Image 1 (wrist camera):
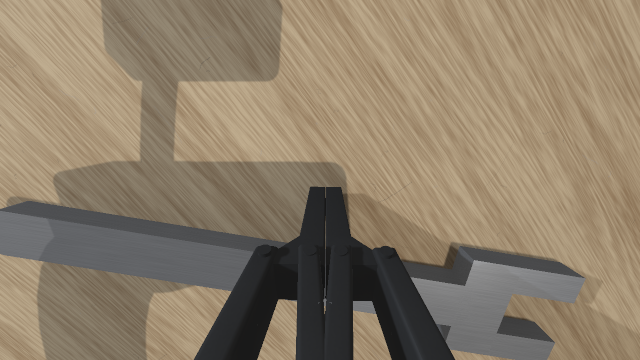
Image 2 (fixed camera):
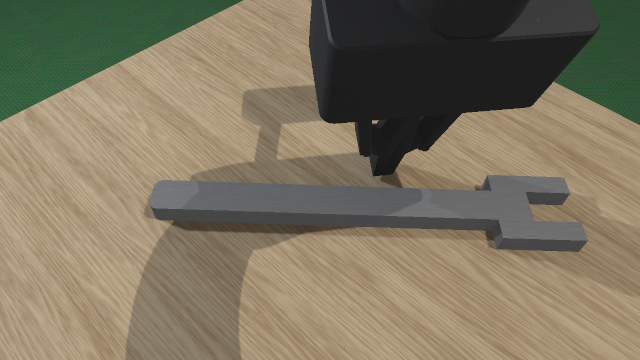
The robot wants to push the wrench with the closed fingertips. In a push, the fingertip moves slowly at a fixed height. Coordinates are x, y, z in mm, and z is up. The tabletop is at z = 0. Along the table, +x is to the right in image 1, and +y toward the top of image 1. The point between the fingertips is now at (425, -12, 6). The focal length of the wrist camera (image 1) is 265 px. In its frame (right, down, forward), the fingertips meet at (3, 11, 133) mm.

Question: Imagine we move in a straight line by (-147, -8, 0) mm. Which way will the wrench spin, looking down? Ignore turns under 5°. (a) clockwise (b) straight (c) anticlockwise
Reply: b
